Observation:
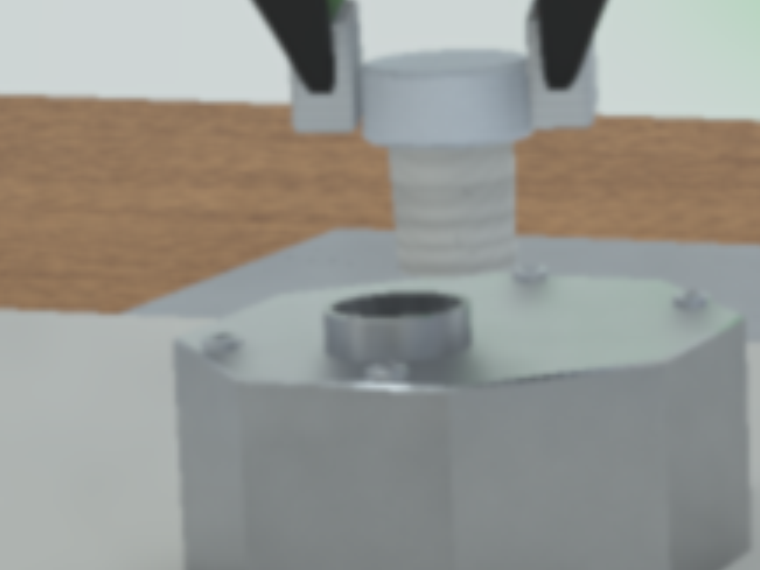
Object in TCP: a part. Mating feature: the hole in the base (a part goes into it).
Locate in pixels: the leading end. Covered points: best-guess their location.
(457, 266)

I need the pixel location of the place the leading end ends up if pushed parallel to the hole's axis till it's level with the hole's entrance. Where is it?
(458, 291)

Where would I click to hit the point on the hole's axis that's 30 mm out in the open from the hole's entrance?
(389, 121)

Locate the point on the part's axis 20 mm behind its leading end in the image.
(451, 146)

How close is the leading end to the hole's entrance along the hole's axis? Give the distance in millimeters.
4.2 mm

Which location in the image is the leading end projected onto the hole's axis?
(395, 279)

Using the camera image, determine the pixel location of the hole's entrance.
(396, 304)

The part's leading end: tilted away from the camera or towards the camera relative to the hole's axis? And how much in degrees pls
0 degrees

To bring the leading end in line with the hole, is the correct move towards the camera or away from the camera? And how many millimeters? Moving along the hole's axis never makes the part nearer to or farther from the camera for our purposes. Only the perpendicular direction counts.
Can't tell exactly from this view: somewhere between 10.0 mm towards and 2.0 mm away. A closer look or another angle would help.

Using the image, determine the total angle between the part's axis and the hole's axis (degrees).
1
